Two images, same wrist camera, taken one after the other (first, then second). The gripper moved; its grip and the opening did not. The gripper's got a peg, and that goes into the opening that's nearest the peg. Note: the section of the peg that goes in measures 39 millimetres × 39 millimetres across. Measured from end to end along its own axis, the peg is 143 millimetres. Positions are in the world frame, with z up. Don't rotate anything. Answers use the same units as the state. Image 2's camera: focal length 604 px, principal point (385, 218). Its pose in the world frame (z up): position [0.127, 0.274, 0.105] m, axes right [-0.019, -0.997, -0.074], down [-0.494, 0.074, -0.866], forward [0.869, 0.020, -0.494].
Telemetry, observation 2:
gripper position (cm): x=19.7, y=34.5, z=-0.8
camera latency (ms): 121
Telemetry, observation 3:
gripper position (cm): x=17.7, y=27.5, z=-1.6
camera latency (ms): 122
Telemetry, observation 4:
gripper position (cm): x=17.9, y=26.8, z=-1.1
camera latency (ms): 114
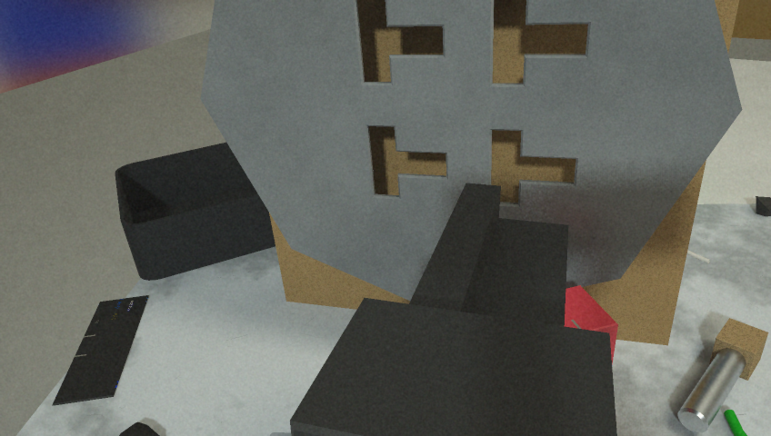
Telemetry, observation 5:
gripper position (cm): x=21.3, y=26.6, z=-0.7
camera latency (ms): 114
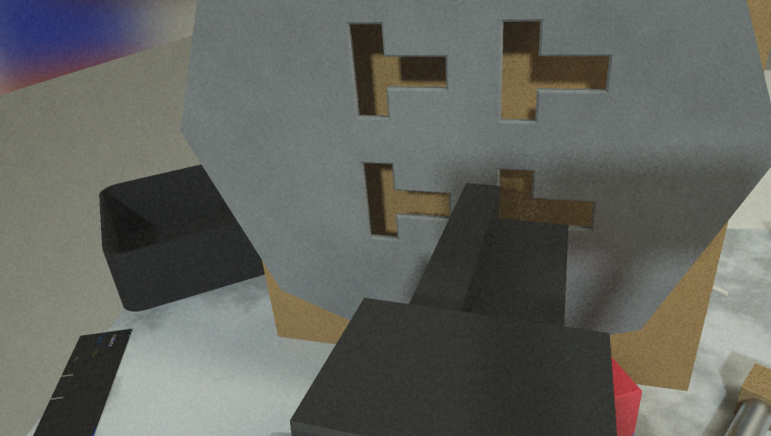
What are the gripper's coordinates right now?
x=21.3, y=26.6, z=-0.7

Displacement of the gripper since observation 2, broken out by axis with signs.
x=1.6, y=-7.9, z=0.1
